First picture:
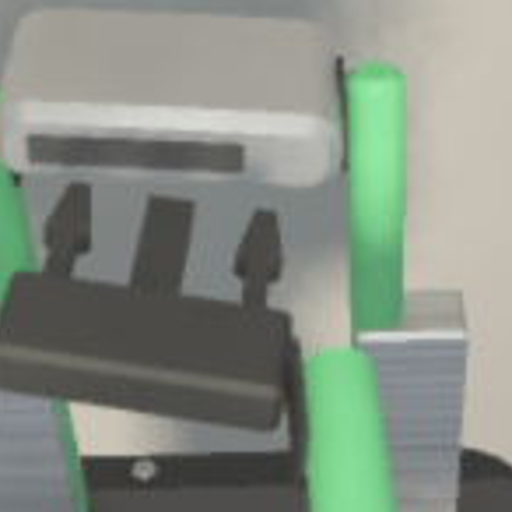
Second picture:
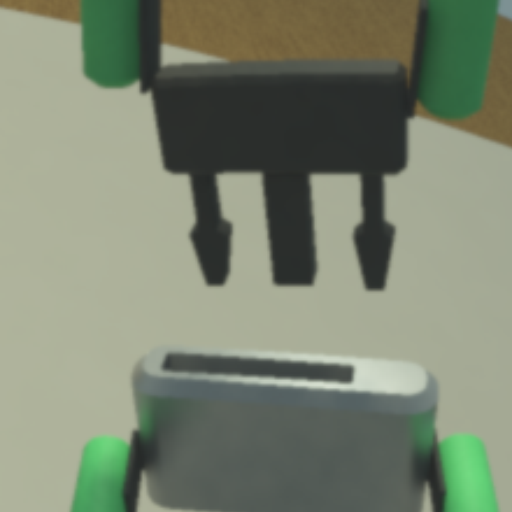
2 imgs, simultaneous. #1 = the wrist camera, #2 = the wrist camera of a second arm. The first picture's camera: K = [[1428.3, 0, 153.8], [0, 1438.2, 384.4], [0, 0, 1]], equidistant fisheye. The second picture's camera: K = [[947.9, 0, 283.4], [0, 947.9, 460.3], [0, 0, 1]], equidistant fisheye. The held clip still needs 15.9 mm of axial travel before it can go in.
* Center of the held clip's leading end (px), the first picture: [171, 209]
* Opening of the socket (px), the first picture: [135, 153]
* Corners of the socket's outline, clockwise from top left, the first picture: [25, 134], [246, 144], [244, 173], [26, 163]
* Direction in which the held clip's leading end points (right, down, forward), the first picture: [0.14, -0.70, 0.70]
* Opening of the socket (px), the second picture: [257, 367]
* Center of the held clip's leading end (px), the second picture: [295, 279]
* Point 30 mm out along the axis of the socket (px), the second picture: [253, 205]
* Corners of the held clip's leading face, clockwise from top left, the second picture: [211, 270], [387, 274], [384, 291], [205, 285]
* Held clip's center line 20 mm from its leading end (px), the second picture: [285, 163]
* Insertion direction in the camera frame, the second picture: [0.00, 0.72, 0.69]
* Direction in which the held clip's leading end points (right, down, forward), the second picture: [0.08, 0.72, 0.69]
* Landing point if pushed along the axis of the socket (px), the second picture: [295, 360]
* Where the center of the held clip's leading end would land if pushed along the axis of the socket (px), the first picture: [177, 141]

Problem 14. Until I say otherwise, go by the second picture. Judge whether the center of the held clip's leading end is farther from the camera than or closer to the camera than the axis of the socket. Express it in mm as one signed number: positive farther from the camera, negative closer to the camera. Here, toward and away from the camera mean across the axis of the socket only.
1.7

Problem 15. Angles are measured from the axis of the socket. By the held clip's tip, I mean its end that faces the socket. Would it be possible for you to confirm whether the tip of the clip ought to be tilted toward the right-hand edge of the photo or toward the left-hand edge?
It ought to be tilted toward the left-hand edge.

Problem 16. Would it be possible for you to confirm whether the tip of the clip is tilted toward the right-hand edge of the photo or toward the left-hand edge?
It is tilted toward the right-hand edge.

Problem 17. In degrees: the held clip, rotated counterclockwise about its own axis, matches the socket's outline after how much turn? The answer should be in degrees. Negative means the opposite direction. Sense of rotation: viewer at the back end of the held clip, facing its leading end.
3

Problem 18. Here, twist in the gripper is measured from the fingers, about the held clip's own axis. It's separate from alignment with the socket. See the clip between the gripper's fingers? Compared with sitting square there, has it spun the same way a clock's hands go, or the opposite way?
It has spun the same way as a clock's hands, by 3°.
